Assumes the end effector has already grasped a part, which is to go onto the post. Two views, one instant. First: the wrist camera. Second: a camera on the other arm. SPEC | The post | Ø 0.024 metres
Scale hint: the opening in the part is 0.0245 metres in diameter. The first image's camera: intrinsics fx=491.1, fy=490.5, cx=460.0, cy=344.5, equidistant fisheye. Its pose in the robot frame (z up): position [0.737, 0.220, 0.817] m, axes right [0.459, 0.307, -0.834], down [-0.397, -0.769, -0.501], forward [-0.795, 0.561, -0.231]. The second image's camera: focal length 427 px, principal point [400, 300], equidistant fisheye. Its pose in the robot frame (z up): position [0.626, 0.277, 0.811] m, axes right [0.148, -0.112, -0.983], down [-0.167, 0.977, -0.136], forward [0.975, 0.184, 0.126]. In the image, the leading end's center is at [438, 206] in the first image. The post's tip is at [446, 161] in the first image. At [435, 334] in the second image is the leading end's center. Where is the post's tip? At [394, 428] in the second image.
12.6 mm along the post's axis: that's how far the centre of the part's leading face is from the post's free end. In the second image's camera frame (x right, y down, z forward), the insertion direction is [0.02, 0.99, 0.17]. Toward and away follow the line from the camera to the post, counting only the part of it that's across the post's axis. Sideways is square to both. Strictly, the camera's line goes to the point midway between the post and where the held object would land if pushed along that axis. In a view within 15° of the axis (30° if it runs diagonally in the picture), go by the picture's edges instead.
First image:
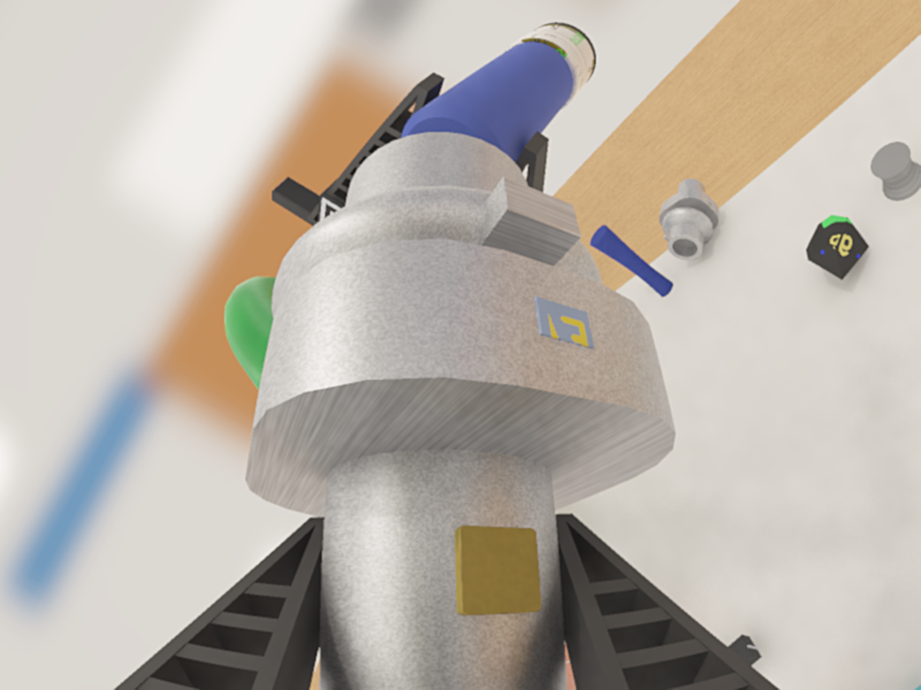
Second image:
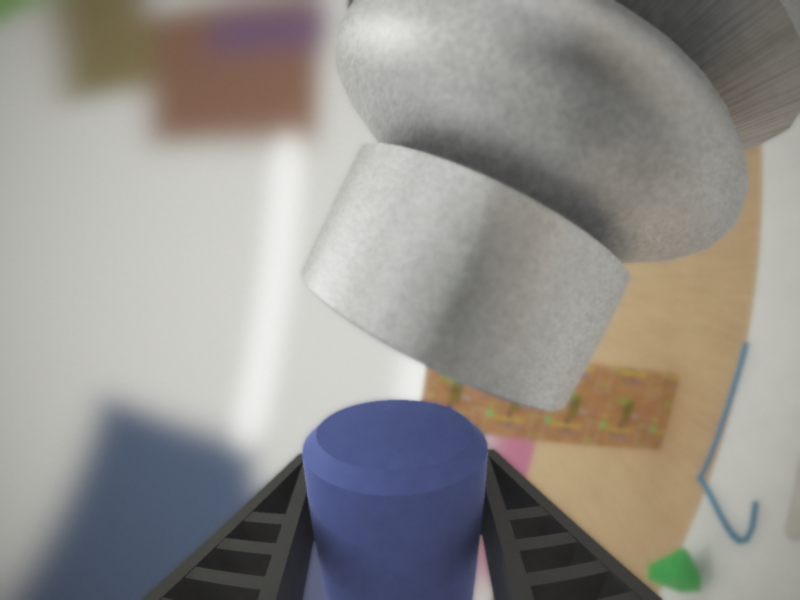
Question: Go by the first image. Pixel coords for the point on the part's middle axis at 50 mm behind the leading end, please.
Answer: [439, 468]
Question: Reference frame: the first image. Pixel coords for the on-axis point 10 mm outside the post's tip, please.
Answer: [424, 183]
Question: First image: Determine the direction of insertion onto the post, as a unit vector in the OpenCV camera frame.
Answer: [0.41, -0.70, 0.59]
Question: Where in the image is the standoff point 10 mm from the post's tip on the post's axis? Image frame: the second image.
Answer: [392, 354]
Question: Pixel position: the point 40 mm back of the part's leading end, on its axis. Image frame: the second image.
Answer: [570, 51]
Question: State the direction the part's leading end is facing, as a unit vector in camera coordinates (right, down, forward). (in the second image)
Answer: [-0.44, 0.89, 0.12]
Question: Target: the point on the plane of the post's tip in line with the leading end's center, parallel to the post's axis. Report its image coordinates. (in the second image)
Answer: [434, 430]
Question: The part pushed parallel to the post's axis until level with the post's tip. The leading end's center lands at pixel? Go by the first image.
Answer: [466, 176]
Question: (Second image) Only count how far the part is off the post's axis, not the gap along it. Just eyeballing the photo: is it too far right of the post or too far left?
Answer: It's too far right.
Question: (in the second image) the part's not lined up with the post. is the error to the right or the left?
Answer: to the right
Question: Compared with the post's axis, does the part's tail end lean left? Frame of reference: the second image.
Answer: no
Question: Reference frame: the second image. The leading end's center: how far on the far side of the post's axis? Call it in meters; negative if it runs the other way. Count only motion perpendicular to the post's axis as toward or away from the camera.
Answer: -0.0007
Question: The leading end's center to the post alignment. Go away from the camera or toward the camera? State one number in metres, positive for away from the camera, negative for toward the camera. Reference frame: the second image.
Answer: 0.0007
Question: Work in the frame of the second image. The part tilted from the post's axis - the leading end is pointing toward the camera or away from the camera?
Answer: toward
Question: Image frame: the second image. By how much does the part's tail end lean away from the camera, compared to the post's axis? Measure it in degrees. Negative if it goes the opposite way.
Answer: 3
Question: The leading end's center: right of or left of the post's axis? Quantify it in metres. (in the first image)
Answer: right, 0.0051 m
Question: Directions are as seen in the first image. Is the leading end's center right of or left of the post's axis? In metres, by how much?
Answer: right, 0.0051 m
